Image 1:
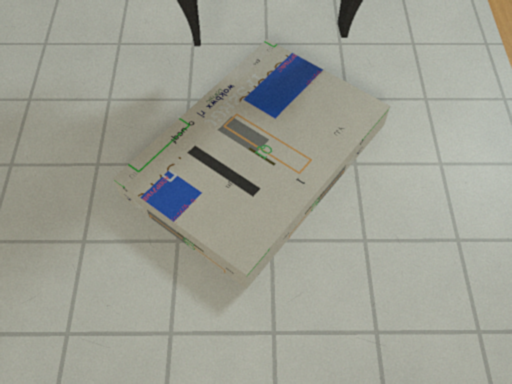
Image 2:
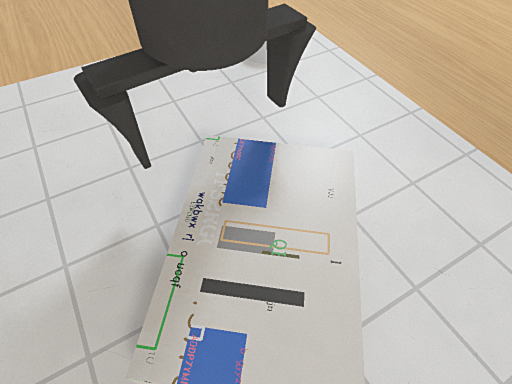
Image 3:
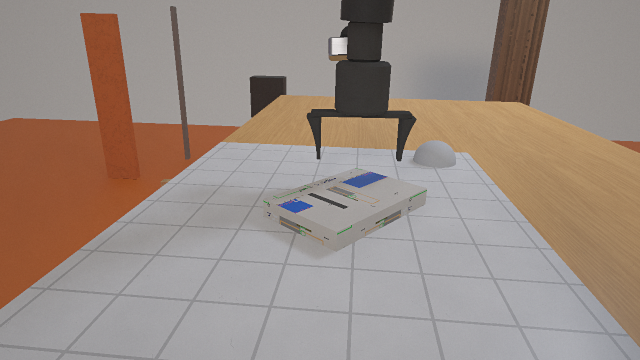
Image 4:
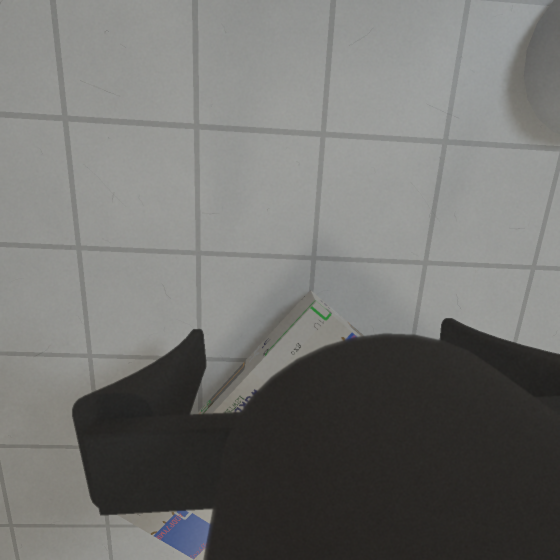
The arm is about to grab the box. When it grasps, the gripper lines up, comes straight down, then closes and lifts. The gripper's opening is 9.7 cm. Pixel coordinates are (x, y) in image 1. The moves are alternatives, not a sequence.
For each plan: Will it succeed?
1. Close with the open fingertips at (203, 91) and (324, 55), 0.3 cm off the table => No.
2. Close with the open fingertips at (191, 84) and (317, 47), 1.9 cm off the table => No.
